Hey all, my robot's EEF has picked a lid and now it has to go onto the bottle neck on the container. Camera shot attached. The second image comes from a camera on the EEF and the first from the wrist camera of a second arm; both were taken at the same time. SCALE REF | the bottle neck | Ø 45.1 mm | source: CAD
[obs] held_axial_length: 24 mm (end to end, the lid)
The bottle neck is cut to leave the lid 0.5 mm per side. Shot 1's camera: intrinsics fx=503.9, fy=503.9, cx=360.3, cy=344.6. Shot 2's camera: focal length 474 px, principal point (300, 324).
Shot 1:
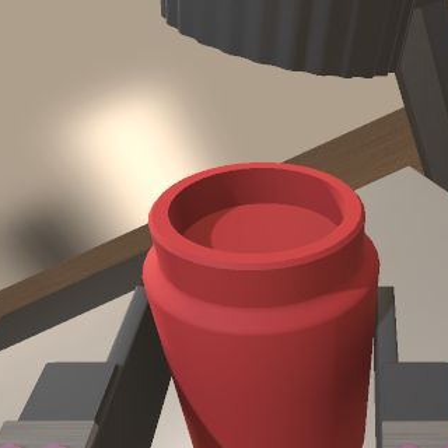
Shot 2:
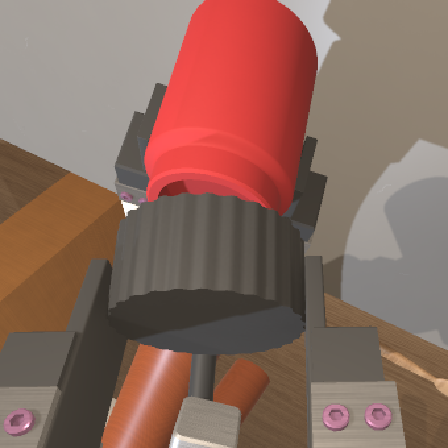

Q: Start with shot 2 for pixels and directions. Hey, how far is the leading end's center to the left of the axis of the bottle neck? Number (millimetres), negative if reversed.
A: -3
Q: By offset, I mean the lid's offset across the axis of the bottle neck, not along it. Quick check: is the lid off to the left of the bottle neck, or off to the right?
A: It's off to the right.
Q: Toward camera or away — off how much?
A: 26 mm toward the camera.
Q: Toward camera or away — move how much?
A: 26 mm away from the camera.
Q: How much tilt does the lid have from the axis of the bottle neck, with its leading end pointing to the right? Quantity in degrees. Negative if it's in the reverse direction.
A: -10
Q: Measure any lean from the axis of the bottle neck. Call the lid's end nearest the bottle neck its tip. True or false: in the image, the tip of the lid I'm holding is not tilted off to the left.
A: False
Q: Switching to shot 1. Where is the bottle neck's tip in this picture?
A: (259, 205)
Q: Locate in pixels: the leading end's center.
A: (286, 35)
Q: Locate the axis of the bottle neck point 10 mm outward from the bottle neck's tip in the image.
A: (254, 159)
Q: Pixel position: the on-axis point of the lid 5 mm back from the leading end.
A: (289, 8)
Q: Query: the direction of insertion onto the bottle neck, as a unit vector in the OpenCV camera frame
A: [-0.05, 0.73, 0.68]
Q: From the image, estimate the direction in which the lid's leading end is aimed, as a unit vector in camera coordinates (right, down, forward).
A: [-0.21, 0.72, 0.66]
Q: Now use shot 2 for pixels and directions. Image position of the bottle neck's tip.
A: (211, 214)
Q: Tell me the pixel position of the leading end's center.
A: (213, 247)
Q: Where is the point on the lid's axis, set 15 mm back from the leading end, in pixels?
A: (211, 296)
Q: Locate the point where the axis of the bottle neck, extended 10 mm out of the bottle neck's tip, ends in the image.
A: (205, 239)
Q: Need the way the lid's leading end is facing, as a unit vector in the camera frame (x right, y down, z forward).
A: [-0.02, -0.94, 0.34]
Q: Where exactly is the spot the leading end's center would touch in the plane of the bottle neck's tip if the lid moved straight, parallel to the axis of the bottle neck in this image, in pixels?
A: (232, 171)
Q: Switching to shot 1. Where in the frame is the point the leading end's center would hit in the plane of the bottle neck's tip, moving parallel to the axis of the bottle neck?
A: (292, 155)
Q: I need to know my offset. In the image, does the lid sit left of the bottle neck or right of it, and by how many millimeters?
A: Right of it, 8 mm
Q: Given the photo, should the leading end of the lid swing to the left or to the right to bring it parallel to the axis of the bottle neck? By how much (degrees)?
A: right, 10°
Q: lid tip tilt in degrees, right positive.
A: -10
